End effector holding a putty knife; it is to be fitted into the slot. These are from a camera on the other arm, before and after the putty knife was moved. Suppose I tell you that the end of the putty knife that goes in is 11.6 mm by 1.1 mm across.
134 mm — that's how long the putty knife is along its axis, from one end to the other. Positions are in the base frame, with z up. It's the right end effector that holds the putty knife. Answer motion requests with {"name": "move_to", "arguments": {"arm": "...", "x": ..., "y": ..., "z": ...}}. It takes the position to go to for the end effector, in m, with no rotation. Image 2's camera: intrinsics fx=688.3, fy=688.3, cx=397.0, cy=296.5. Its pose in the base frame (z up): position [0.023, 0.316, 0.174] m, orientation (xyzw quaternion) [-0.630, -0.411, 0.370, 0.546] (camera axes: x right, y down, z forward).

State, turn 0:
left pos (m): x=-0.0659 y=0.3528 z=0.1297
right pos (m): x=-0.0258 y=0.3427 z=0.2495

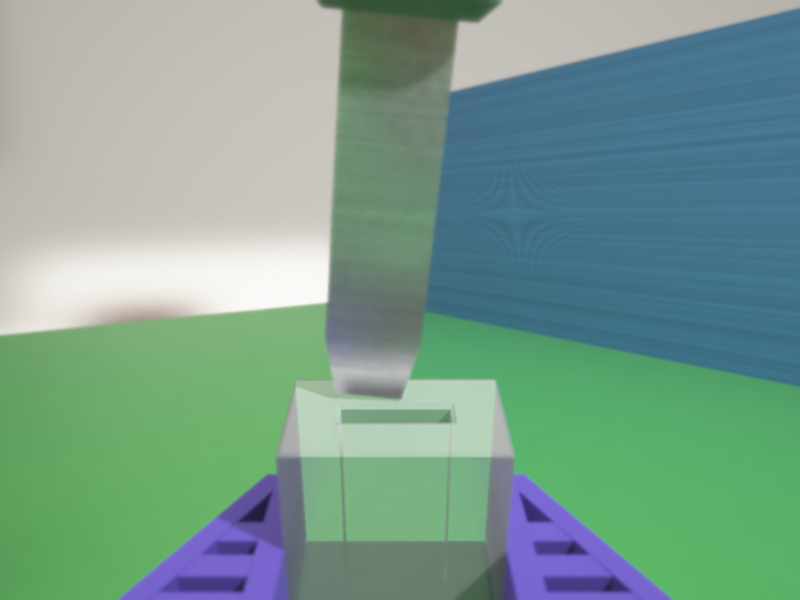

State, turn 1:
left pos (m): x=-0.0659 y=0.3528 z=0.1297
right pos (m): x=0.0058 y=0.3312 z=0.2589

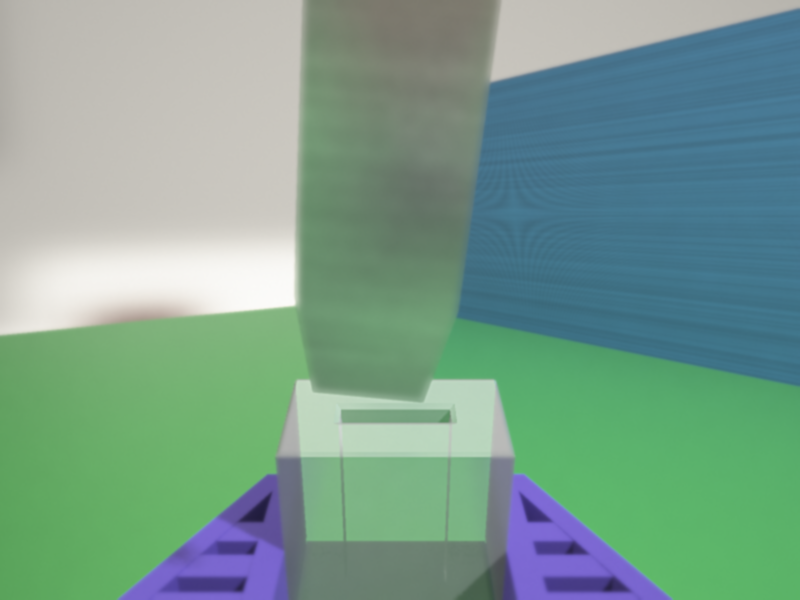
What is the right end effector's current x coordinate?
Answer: 0.0058 m
